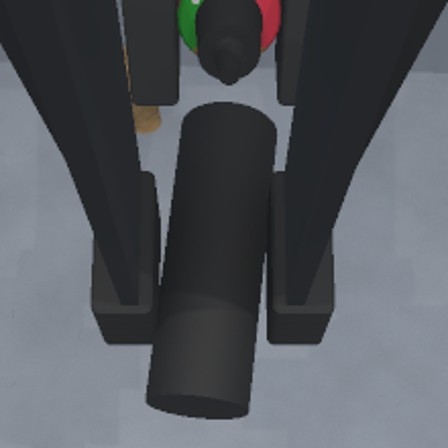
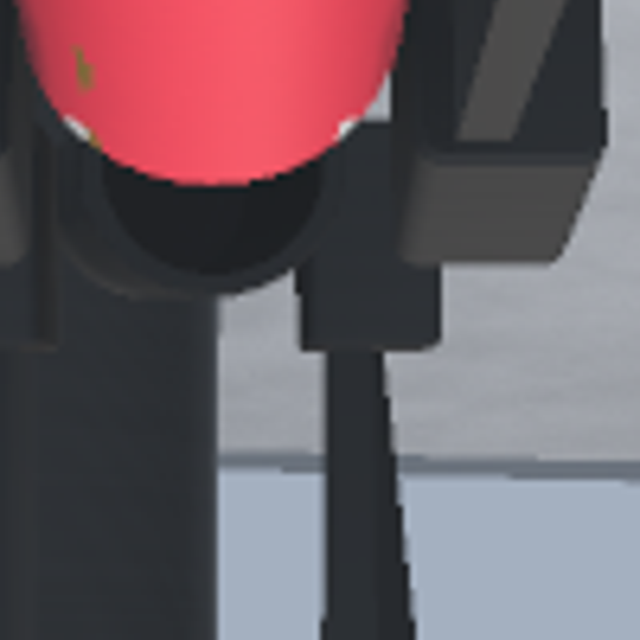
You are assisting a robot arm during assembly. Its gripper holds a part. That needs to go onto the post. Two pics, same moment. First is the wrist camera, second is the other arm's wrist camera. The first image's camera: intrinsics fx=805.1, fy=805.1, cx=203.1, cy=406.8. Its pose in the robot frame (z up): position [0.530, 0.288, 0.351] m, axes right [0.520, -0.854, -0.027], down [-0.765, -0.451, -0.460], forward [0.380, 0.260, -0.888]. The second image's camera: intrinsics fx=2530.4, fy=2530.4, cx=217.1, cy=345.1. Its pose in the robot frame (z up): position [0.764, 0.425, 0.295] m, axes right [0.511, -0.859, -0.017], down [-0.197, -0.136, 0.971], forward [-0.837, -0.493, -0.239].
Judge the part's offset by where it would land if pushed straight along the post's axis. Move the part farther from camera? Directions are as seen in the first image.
No
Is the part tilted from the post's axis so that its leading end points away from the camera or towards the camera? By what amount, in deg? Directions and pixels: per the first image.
18° towards
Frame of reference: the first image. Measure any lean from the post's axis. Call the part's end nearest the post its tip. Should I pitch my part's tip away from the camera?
Yes.
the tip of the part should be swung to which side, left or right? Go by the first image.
left
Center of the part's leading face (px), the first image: (229, 129)
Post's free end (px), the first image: (229, 76)
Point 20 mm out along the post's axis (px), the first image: (229, 150)
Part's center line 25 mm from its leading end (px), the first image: (214, 256)
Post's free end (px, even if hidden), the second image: (212, 122)
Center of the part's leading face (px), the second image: (213, 162)
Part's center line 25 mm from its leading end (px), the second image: (178, 180)
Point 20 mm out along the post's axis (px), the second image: (213, 232)
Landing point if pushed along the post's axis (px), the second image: (213, 91)
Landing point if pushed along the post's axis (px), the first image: (229, 85)
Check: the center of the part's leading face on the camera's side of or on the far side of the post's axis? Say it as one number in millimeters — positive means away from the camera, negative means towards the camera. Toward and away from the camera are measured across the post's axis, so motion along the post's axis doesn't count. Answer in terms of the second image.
+2.1
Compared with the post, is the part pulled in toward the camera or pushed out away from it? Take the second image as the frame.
Pushed out
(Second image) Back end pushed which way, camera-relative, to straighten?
Toward the camera.
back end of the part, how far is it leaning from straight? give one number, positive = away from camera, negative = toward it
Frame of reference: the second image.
+18°
